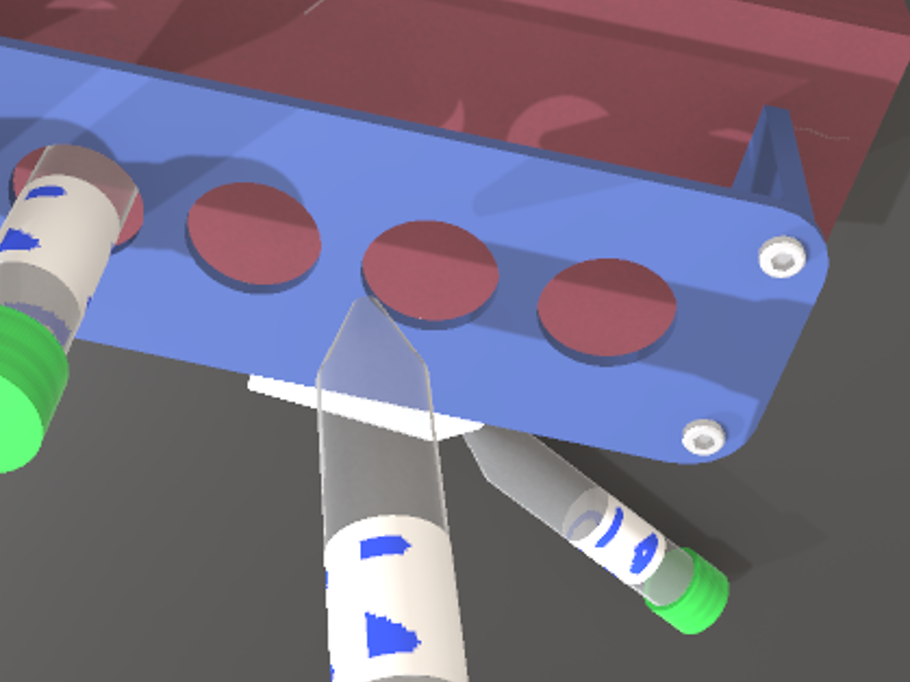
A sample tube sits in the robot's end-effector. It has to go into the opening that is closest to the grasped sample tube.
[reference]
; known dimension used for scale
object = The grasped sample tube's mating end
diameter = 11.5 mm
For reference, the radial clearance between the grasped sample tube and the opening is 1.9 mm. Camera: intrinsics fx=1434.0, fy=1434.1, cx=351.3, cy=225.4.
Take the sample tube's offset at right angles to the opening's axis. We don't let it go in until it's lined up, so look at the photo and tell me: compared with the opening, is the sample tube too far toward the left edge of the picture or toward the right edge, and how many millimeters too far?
Toward the left edge, 6 mm
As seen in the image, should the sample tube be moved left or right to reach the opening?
Right
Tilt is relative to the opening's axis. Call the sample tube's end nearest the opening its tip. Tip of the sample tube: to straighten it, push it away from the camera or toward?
Away
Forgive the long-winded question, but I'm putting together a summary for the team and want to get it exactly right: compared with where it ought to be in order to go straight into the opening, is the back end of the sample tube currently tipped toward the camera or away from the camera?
Away
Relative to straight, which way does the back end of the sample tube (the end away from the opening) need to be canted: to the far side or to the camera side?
Camera side
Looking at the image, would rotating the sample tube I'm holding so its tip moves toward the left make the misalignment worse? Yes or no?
Yes
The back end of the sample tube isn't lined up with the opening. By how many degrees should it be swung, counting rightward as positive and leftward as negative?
-11°
